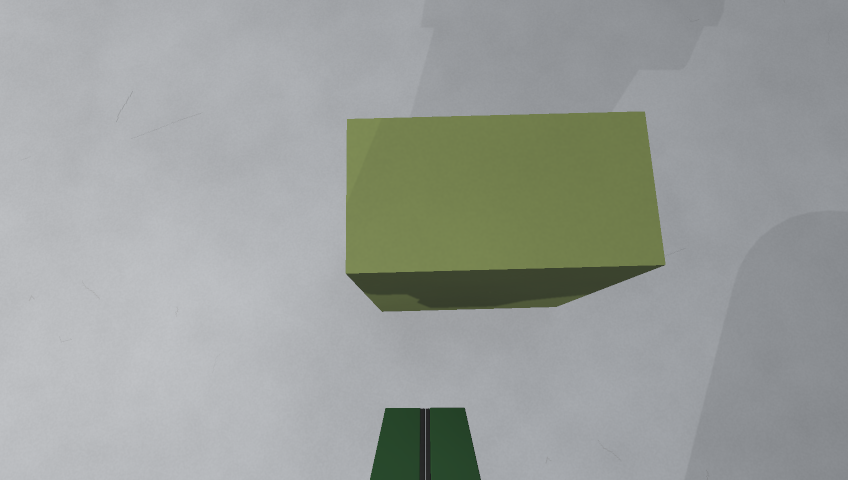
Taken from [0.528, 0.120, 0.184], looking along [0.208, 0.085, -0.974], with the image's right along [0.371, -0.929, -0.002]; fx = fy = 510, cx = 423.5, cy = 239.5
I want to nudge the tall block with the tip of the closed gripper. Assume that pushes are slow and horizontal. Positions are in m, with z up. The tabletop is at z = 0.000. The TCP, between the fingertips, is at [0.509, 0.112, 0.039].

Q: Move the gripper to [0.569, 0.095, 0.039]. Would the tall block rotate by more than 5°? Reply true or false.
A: true

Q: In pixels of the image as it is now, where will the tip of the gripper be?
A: [557, 256]

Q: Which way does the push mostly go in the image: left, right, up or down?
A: up

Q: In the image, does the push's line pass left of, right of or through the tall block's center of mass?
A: Right of it

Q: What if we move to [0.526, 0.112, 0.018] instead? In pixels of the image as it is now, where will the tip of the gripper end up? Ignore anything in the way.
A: [445, 374]

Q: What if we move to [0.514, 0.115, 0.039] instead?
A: [424, 414]
